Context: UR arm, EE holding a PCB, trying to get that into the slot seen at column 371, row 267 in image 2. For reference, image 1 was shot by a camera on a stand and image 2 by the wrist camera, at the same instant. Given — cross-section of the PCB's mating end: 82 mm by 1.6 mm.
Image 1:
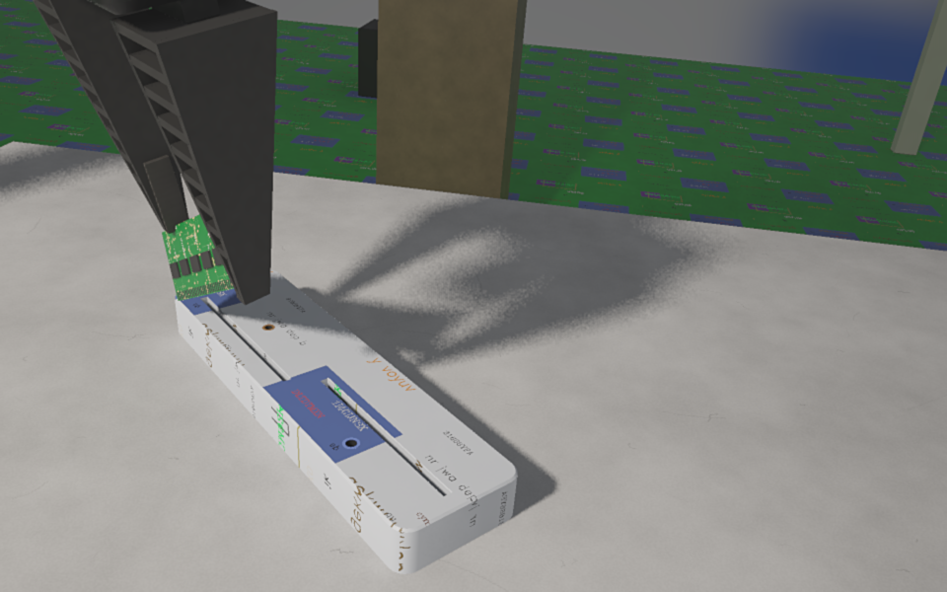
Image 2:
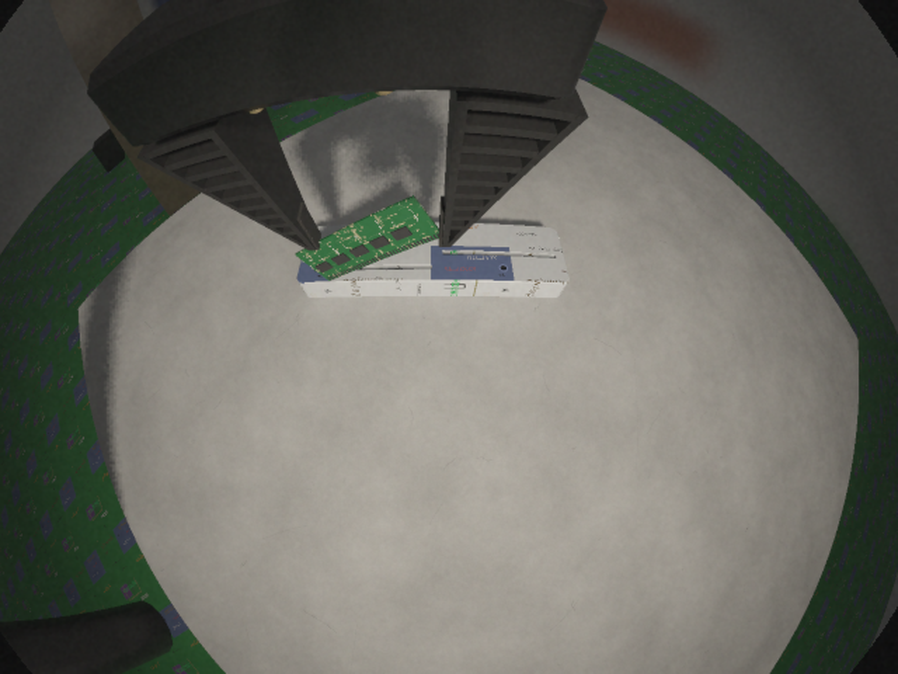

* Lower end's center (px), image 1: (210, 294)
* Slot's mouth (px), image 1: (242, 335)
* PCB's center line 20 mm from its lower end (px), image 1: (198, 245)
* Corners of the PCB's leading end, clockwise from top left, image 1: (179, 300), (243, 286), (247, 285), (182, 300)
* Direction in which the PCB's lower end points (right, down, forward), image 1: [0.21, 0.98, 0.07]
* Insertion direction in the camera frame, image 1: [-0.07, 0.88, 0.47]
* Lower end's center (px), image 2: (380, 259)
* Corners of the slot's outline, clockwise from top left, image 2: (314, 267), (431, 264), (431, 268), (313, 271)
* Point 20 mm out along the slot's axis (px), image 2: (366, 249)
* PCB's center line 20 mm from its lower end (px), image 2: (359, 239)
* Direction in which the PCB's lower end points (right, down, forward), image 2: [0.46, 0.41, 0.79]
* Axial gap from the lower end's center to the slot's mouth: 31.2 mm
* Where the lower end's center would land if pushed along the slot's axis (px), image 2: (386, 288)
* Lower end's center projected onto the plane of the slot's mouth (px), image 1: (216, 358)

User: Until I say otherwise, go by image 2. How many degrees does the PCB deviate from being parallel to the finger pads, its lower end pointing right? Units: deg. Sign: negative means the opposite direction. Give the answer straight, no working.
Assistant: 29

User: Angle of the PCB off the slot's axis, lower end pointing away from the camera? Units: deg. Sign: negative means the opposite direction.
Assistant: -11

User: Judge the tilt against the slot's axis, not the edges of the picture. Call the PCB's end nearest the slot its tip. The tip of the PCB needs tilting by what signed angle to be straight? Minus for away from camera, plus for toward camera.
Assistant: -11°

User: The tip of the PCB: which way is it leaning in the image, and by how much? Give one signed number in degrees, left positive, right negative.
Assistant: -27°

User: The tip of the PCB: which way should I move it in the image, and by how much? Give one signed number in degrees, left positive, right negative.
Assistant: 27°

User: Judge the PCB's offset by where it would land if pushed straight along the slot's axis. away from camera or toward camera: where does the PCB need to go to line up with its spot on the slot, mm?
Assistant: away from camera, 19.7 mm

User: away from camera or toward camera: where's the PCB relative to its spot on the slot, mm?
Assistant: toward camera, 19.7 mm

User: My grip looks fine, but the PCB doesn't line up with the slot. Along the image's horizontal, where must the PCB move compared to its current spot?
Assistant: To the left of it.
